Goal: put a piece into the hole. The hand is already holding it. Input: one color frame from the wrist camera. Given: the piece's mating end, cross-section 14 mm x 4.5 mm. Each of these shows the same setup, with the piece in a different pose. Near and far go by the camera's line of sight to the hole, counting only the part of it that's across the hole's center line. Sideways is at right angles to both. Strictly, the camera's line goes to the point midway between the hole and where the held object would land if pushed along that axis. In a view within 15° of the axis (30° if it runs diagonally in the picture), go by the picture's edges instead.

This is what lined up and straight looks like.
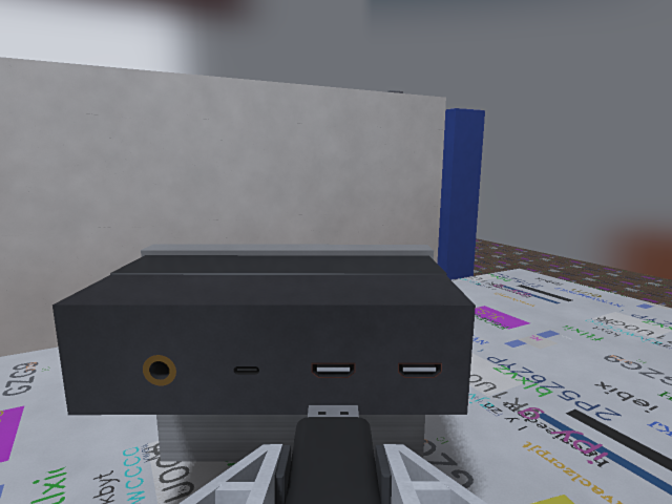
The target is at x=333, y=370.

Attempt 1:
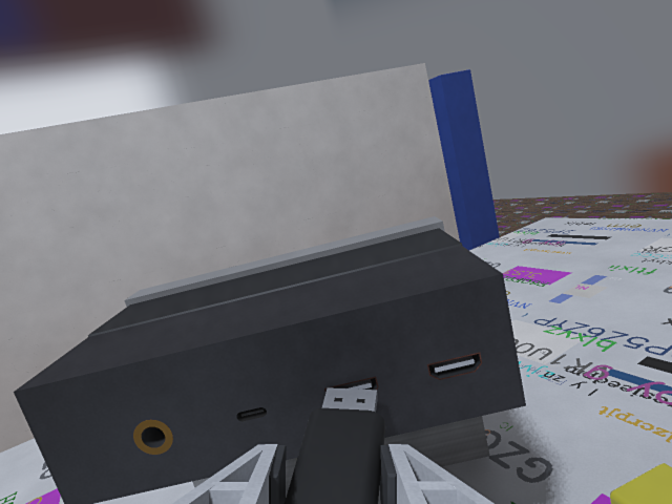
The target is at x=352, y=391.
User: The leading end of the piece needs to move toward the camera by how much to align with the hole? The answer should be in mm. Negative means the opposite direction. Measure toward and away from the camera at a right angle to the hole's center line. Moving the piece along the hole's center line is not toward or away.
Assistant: 0
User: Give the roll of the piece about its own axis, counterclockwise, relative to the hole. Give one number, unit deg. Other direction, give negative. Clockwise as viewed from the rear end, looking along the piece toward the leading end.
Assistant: -8
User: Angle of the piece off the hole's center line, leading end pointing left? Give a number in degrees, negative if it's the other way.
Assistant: -12
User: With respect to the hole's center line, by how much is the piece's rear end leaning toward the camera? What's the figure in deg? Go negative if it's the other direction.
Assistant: -16
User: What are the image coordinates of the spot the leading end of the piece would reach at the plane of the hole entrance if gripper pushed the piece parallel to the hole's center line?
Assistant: x=352, y=390
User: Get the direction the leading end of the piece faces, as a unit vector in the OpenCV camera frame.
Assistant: [0.18, -0.48, 0.86]
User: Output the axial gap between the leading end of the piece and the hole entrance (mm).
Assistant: 2

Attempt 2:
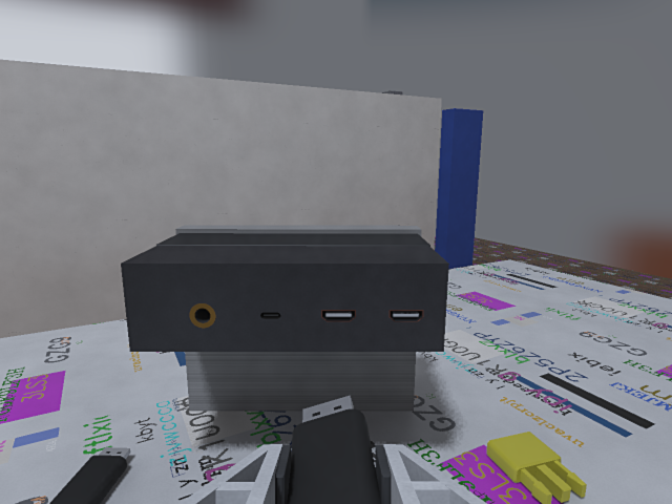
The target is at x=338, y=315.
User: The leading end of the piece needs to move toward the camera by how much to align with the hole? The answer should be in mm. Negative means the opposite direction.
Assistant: 3
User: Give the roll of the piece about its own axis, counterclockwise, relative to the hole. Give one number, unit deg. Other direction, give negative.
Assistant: 17
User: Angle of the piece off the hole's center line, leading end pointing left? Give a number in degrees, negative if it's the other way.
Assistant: 2
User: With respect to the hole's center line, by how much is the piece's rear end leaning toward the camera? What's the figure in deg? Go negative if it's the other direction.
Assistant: -3
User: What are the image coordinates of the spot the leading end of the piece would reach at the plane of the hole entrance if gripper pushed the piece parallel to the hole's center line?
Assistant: x=330, y=321
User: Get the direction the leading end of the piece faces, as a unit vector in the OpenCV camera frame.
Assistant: [-0.05, -0.26, 0.96]
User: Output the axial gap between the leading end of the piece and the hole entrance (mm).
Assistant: 68

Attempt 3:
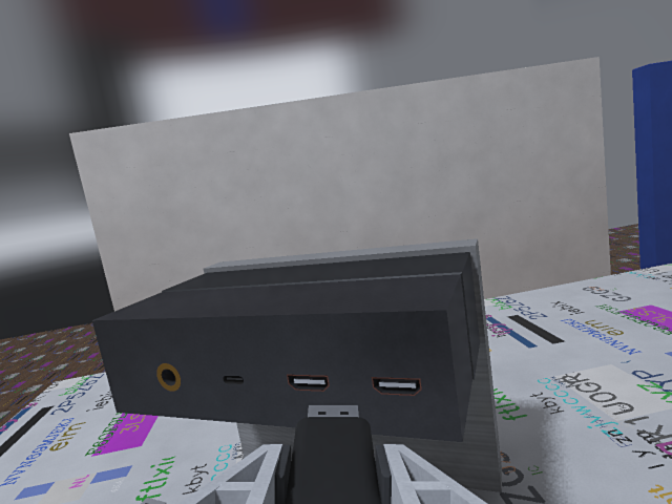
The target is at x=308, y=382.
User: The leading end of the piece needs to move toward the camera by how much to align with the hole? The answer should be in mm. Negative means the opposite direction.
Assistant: -9
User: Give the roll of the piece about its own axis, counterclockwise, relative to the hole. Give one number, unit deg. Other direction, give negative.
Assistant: -10
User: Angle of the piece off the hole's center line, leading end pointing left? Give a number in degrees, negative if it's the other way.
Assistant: 17
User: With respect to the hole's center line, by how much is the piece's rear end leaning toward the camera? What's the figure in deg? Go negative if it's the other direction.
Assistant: 13
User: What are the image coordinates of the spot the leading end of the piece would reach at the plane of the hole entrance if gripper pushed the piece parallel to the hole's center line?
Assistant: x=348, y=388
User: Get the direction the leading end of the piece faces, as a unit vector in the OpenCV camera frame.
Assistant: [-0.01, -0.21, 0.98]
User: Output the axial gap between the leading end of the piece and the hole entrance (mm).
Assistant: 13

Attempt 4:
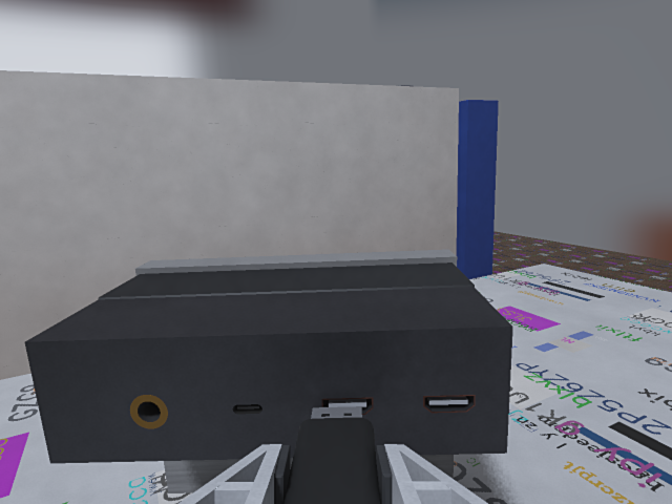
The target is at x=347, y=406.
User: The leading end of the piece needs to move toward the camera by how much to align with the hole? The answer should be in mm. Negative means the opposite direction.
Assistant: 0
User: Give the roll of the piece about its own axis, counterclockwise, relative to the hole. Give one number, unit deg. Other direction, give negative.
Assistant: 1
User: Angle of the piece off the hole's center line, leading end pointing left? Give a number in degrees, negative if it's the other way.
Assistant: -1
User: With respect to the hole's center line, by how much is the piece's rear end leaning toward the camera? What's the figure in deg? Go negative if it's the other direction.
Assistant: 2
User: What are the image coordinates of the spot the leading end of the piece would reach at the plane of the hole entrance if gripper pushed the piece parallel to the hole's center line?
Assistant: x=337, y=407
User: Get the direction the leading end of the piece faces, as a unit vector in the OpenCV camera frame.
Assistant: [0.04, -0.18, 0.98]
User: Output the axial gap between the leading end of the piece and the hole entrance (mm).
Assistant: 3

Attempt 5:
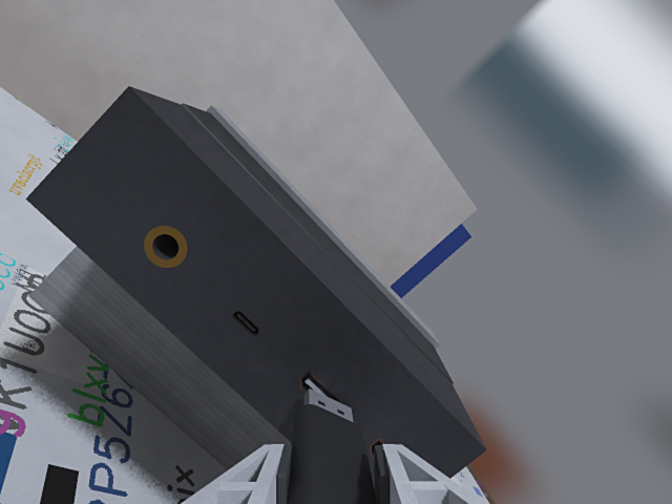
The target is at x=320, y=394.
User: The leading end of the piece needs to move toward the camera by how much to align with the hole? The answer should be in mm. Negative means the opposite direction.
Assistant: 2
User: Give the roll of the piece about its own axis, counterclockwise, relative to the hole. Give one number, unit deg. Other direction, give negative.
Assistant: 15
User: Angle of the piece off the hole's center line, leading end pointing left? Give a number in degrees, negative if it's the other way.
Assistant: 4
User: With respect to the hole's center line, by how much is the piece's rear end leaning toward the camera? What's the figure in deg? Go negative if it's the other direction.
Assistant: -7
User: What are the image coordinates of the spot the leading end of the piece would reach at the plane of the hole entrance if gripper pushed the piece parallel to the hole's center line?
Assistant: x=326, y=400
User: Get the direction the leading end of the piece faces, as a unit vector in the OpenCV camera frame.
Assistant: [-0.07, -0.33, 0.94]
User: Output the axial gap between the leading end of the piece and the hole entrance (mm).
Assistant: 2

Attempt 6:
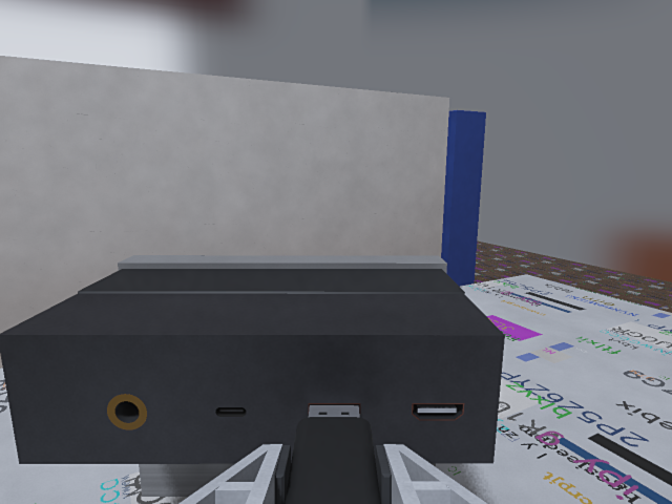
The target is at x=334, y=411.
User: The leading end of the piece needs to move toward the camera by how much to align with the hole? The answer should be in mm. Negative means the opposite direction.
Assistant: 0
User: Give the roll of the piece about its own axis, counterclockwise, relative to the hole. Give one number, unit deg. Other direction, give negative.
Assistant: 0
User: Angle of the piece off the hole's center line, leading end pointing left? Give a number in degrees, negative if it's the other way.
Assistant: -1
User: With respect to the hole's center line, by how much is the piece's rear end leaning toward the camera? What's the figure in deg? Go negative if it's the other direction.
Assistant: 0
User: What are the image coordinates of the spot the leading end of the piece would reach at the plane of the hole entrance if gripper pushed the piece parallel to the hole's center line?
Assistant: x=334, y=411
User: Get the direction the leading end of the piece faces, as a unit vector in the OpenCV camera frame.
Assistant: [0.00, -0.21, 0.98]
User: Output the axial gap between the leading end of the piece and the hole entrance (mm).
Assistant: 0

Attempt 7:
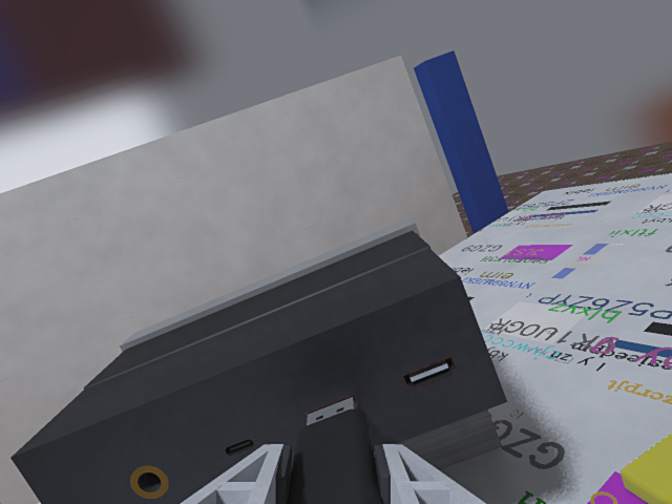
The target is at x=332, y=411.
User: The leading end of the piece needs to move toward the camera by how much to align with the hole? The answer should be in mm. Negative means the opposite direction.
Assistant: 0
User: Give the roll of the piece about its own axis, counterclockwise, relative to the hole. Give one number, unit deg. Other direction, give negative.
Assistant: 0
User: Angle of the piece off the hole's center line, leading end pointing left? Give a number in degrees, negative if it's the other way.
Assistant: 0
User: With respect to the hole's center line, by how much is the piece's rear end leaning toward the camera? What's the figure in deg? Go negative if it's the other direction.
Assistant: 0
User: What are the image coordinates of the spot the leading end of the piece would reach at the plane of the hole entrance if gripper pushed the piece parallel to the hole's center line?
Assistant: x=333, y=411
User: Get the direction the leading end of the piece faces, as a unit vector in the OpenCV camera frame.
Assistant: [-0.01, -0.21, 0.98]
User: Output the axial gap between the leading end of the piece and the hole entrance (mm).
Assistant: 0
